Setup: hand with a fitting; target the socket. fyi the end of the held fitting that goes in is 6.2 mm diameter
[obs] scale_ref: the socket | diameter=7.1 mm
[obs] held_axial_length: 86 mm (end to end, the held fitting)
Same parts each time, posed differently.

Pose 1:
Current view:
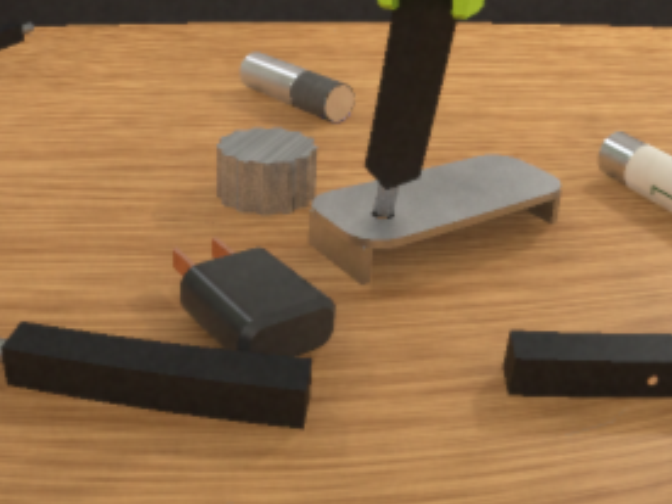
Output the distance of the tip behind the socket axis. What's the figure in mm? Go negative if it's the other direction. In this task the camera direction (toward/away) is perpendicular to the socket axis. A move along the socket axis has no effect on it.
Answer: 0
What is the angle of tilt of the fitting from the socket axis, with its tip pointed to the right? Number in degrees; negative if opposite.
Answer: -6
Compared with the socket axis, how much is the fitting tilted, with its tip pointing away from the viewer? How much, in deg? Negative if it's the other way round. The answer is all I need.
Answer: 18
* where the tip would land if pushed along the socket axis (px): (383, 214)
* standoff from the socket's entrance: 2 mm

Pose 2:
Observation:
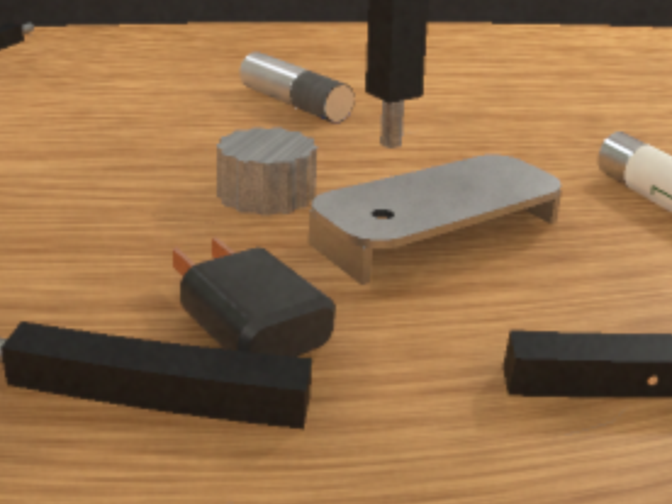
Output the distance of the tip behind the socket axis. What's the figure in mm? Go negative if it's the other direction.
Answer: -2
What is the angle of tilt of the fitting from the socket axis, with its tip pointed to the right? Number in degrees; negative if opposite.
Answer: 0
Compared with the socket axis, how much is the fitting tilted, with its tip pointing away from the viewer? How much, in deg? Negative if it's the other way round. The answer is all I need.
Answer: 0
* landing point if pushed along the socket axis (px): (385, 217)
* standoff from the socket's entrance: 23 mm

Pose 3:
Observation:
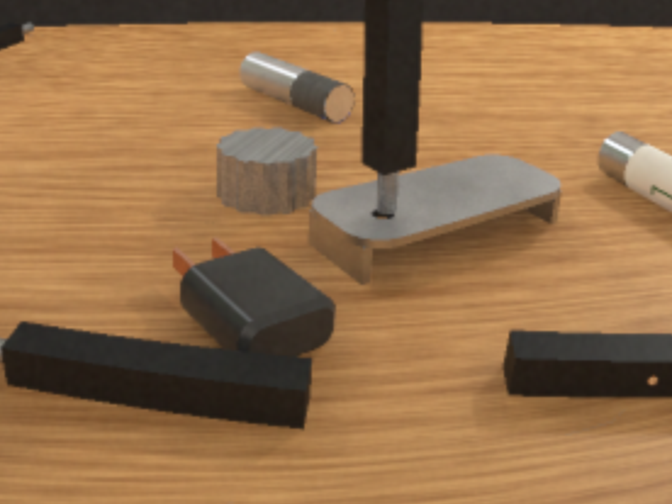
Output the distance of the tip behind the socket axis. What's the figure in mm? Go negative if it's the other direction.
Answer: 2
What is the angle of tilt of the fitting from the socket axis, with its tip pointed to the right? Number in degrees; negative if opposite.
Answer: 2
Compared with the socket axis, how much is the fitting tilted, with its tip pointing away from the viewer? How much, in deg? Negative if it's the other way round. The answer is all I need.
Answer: 1
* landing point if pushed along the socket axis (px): (386, 211)
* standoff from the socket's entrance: 0 mm

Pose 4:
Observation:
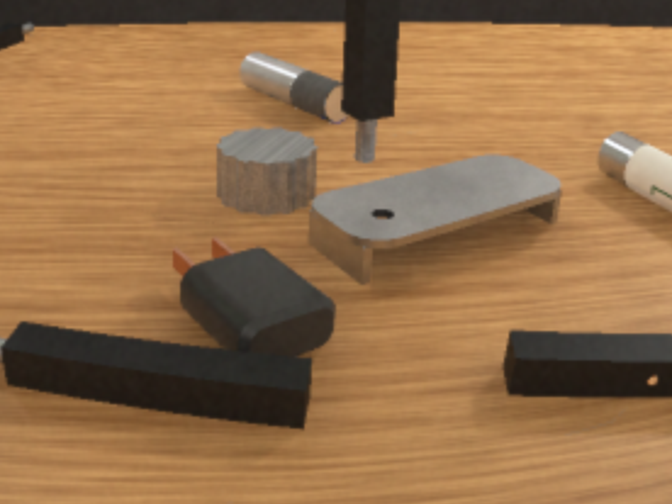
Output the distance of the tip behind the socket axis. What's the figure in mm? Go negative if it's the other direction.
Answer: 14
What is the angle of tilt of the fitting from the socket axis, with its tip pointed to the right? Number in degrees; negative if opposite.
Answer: 0
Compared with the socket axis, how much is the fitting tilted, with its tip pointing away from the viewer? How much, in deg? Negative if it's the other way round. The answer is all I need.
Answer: 0
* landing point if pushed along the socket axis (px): (362, 193)
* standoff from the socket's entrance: 12 mm
